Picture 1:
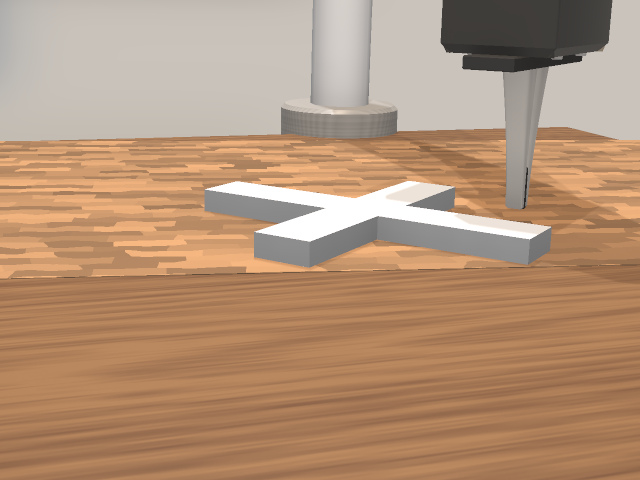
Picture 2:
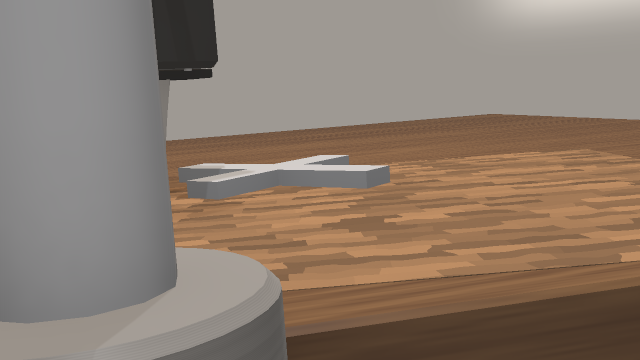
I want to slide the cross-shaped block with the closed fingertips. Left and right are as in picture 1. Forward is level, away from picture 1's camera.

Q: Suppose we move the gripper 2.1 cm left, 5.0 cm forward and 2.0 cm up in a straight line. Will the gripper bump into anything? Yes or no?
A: No
